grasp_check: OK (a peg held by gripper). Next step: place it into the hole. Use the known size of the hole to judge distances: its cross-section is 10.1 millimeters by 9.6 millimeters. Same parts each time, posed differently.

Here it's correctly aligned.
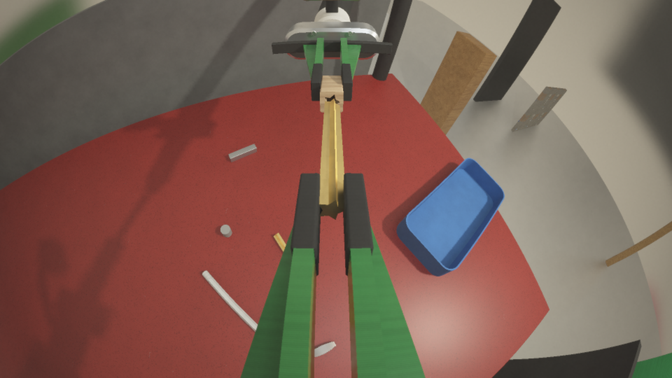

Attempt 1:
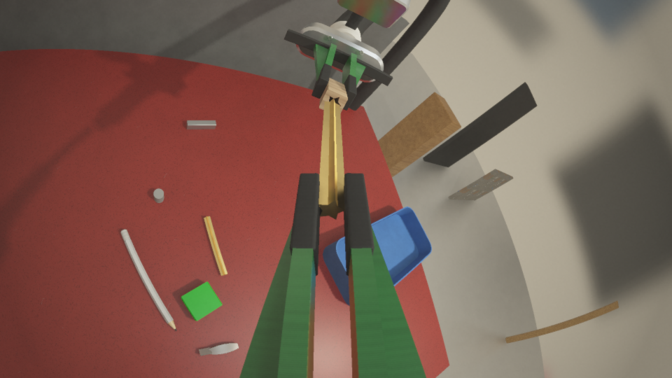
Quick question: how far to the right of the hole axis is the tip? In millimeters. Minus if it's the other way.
-1.2
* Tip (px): (331, 105)
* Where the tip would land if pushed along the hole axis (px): (331, 101)
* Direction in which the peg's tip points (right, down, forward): [-0.01, -0.66, 0.75]
